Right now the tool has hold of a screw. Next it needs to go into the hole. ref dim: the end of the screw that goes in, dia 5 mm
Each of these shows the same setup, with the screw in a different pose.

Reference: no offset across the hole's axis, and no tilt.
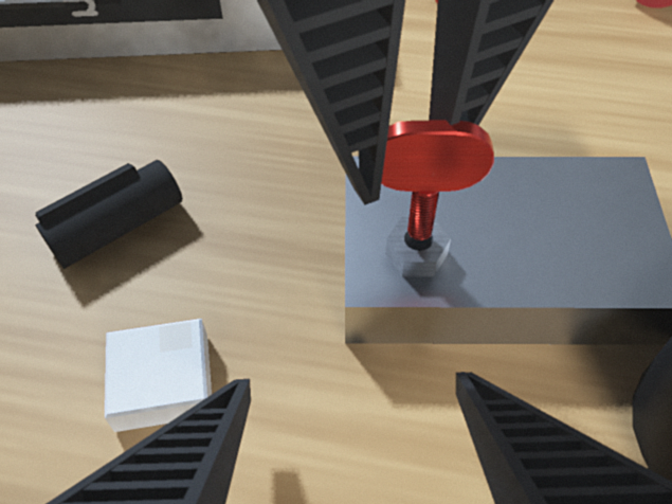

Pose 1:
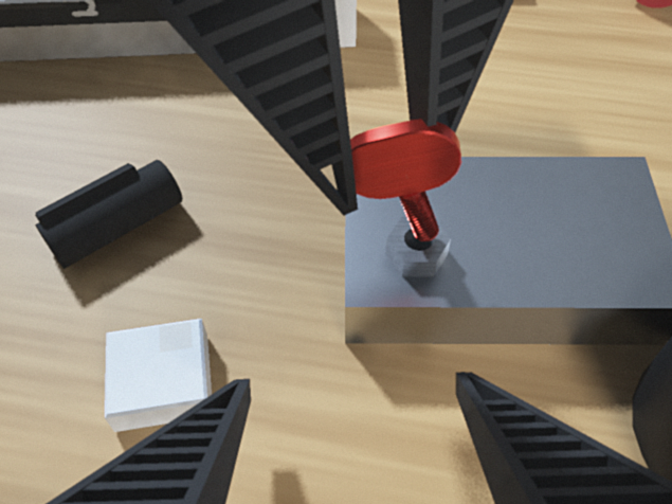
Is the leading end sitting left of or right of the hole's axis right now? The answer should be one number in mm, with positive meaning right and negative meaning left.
1.4
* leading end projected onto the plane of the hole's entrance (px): (426, 238)

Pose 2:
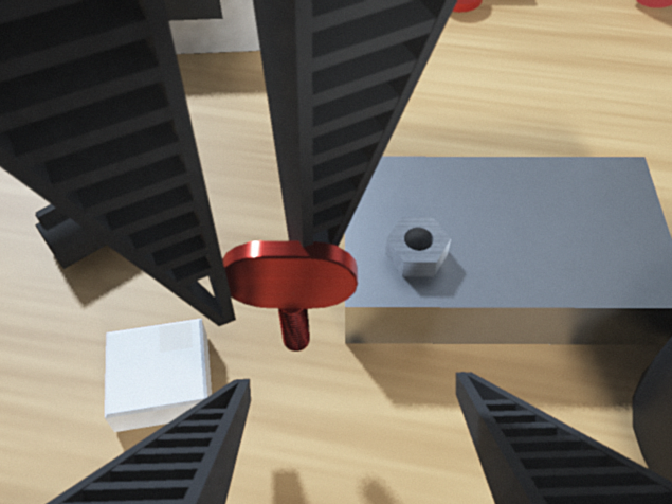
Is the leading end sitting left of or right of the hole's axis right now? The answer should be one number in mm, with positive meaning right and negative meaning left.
-22.2
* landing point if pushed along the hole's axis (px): (296, 342)

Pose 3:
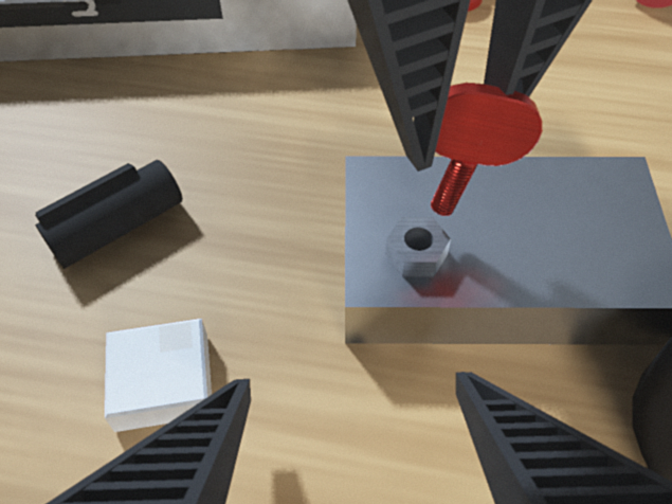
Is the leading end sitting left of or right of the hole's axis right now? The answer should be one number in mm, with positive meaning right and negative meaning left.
3.5
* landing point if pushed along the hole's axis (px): (439, 217)
